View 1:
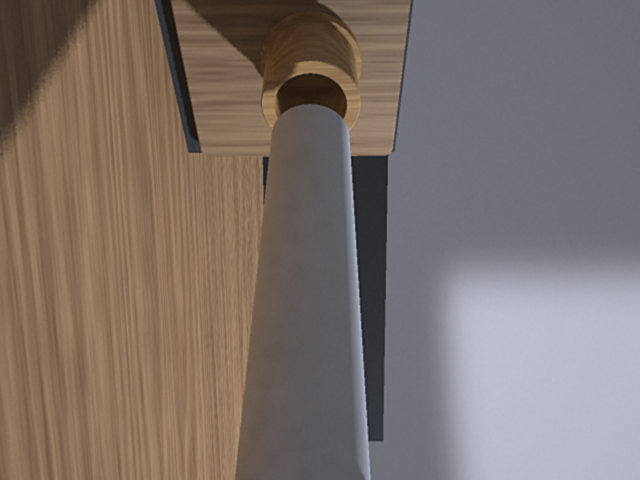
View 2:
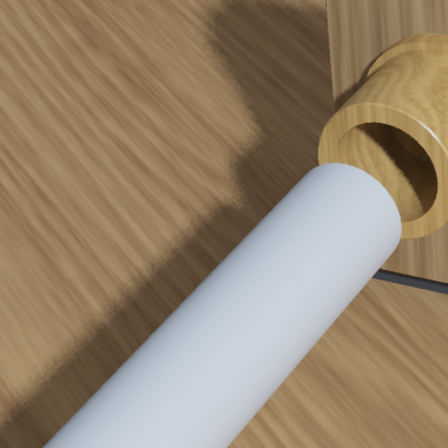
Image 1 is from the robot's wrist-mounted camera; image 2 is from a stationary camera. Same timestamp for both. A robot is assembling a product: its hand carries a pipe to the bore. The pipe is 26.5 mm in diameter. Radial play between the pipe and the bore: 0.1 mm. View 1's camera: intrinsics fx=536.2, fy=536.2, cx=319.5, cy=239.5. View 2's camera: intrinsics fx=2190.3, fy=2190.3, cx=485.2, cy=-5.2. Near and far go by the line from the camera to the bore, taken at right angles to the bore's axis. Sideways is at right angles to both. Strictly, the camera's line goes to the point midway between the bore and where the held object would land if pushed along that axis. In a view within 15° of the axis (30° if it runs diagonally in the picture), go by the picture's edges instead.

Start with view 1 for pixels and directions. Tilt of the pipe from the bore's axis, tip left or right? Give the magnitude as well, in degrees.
Right, 1 degree
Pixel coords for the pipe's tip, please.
(310, 138)
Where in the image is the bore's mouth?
(310, 106)
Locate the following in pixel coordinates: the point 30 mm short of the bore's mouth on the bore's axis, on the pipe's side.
(310, 157)
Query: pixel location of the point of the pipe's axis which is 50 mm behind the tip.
(308, 245)
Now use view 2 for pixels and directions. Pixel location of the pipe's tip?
(348, 214)
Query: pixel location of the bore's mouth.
(386, 172)
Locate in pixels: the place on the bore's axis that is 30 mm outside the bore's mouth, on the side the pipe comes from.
(327, 237)
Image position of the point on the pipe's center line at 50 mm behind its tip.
(239, 335)
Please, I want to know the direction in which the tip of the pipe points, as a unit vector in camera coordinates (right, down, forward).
[0.41, -0.42, 0.81]
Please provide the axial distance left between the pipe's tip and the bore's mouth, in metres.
0.019 m
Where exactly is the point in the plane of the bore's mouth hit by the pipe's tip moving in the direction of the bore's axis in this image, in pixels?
(386, 172)
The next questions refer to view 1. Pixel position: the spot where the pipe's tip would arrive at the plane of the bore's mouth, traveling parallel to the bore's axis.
(310, 106)
